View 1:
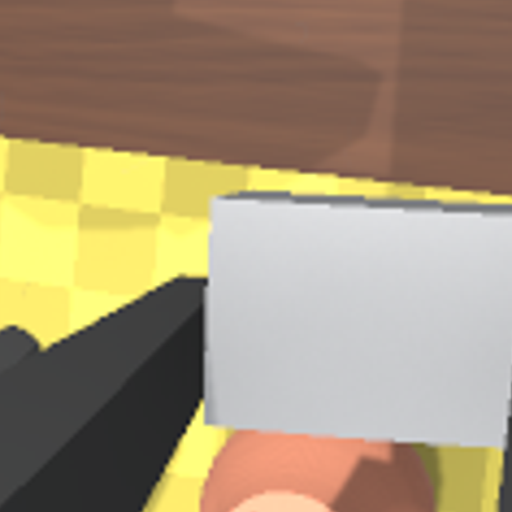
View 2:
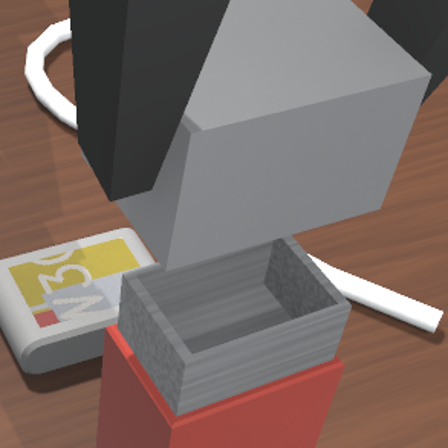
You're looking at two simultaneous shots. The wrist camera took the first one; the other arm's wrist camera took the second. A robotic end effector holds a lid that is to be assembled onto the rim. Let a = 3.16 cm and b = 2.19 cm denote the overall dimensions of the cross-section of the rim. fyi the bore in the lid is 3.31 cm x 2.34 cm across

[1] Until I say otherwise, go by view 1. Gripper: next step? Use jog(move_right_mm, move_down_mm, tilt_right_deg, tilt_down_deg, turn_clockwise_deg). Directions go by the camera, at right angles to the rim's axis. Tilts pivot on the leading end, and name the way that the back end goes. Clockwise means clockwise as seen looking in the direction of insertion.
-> jog(1.3, 5.4, -2, -1, 0)
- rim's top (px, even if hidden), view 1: (407, 319)
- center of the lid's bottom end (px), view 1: (381, 298)
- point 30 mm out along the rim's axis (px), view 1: (380, 350)
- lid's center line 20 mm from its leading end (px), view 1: (364, 320)
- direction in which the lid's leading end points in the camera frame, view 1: [0.06, 0.01, 1.00]
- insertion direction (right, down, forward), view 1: [0.09, 0.02, 1.00]
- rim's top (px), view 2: (236, 289)
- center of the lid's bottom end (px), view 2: (229, 182)
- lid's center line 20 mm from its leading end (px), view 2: (255, 68)
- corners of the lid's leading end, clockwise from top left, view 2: (80, 155), (282, 106), (379, 210), (165, 273)
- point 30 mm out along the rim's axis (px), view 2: (268, 139)
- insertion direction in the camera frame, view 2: [-0.04, 0.60, 0.80]
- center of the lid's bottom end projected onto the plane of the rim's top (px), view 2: (212, 271)
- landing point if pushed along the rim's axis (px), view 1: (398, 284)
